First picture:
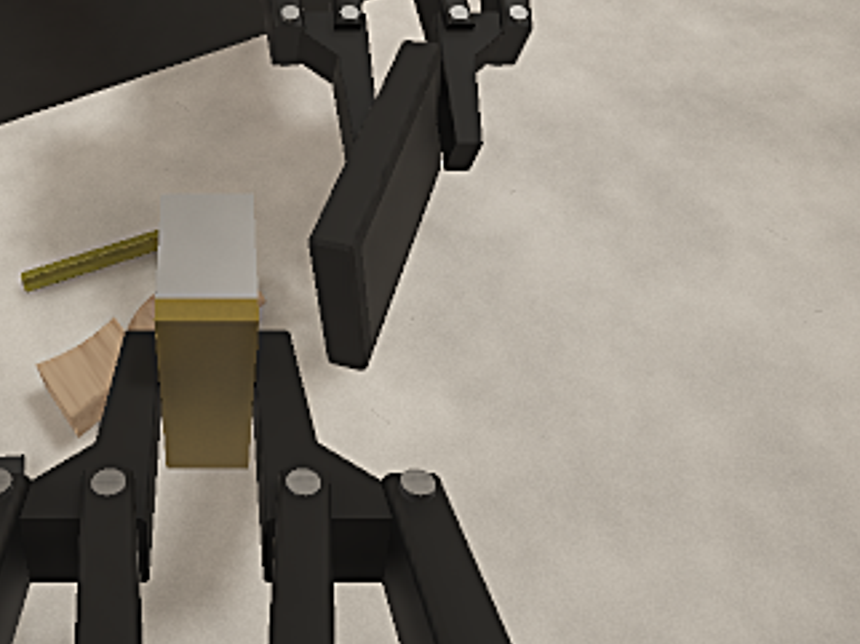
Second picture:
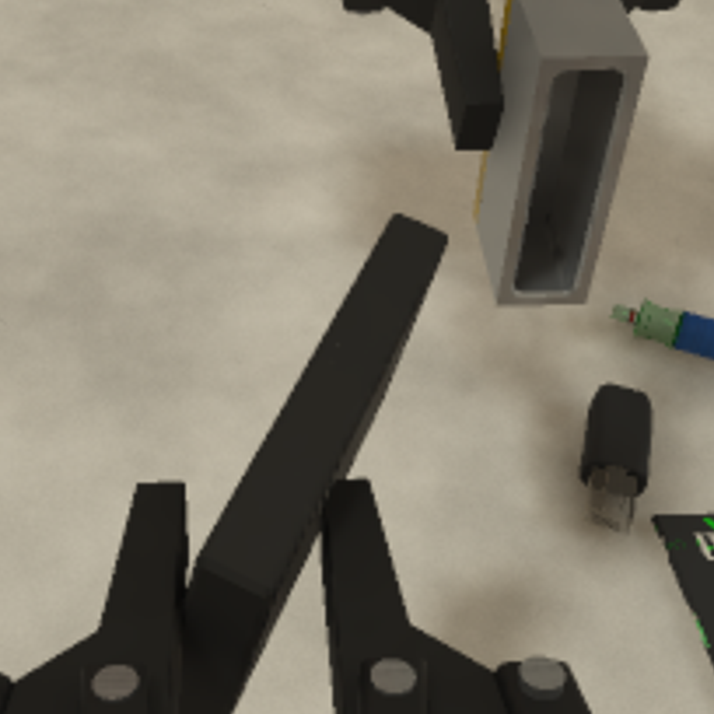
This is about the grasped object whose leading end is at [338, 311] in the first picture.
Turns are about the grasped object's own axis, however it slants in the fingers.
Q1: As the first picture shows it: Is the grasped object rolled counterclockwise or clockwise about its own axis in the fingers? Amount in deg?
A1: counterclockwise, 12°

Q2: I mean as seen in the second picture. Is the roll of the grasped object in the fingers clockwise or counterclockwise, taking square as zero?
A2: clockwise
